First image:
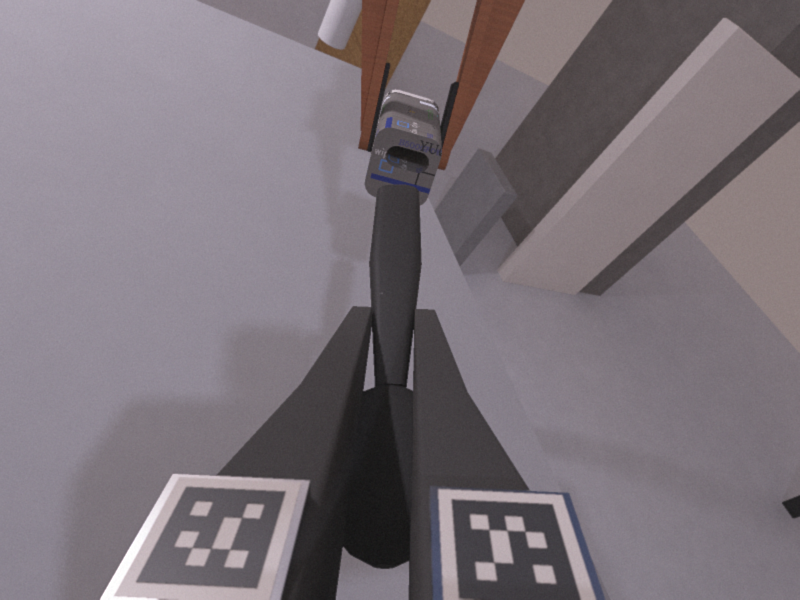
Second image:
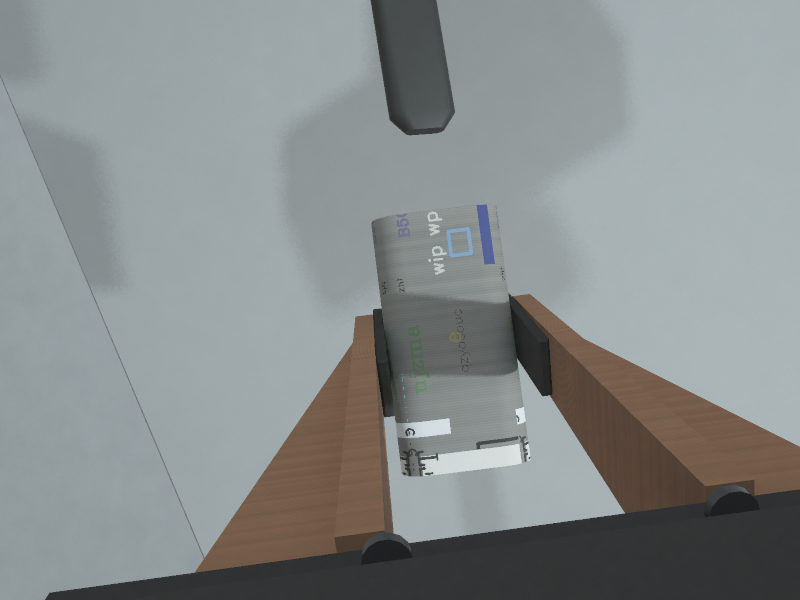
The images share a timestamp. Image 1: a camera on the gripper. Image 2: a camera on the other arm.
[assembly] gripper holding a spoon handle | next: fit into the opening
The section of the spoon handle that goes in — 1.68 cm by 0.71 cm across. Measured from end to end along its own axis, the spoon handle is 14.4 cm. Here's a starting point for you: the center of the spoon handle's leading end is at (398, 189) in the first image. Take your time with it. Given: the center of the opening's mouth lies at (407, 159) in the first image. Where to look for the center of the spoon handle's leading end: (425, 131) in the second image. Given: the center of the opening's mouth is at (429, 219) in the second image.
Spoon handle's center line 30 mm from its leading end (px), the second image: (406, 16)
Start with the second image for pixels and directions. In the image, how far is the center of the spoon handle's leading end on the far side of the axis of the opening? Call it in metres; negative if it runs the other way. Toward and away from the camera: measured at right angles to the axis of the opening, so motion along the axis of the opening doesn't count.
0.004
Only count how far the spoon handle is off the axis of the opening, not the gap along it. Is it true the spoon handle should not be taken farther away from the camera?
Yes
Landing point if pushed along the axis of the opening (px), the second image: (436, 221)
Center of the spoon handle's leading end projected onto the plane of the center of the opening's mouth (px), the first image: (400, 166)
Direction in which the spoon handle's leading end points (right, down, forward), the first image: [0.01, -0.63, 0.78]
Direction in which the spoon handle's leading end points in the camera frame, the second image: [0.15, 0.98, -0.09]
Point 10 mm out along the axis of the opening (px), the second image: (423, 178)
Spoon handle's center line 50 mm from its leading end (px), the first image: (395, 260)
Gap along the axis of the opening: 0.023 m
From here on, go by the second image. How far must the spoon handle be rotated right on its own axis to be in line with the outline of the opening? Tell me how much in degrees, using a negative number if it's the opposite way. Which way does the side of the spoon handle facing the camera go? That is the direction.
-14
